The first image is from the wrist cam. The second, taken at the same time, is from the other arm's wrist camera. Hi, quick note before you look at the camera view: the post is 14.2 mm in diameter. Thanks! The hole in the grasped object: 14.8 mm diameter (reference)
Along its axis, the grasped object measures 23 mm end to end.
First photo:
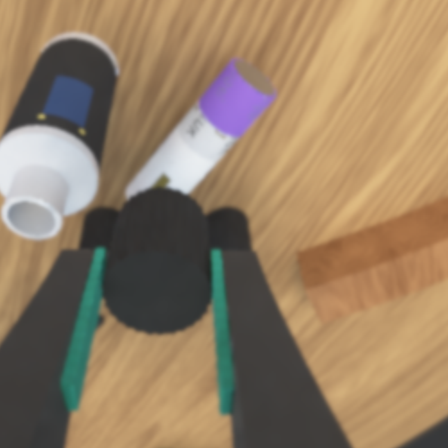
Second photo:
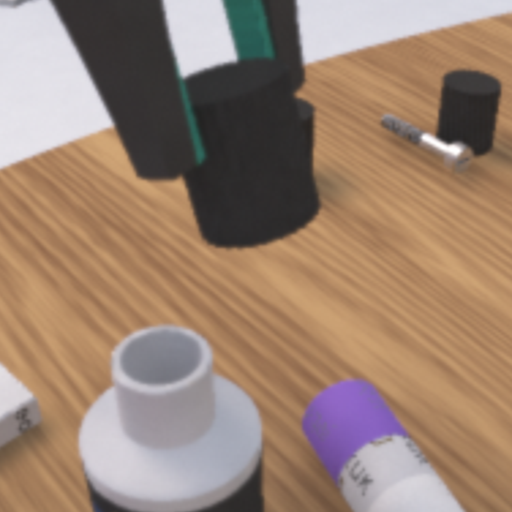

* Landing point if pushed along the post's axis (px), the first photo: (162,210)
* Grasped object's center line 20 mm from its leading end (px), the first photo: (157,284)
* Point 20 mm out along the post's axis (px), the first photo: (12,288)
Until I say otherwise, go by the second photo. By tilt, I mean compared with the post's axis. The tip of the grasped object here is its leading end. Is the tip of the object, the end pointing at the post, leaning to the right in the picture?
Yes
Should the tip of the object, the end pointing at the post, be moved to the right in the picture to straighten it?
No
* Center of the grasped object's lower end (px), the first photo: (162,226)
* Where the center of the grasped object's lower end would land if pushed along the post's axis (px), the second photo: (260,242)
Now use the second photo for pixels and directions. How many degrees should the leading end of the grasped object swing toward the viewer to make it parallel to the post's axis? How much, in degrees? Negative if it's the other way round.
-9
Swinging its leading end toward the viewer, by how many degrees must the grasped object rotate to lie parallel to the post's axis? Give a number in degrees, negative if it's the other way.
-9
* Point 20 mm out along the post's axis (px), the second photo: (148,237)
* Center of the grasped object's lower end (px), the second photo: (260,218)
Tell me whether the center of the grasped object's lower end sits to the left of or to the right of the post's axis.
Right
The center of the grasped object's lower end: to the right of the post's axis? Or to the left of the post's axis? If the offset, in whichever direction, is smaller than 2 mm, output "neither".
Right
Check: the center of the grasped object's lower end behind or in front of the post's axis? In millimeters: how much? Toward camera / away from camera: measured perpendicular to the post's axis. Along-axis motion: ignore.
Behind, 26 mm
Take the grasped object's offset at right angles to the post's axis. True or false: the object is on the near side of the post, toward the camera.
False
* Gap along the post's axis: 5 mm
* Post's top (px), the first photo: (31,219)
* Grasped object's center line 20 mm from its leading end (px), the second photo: (228,101)
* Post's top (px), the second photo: (161,356)
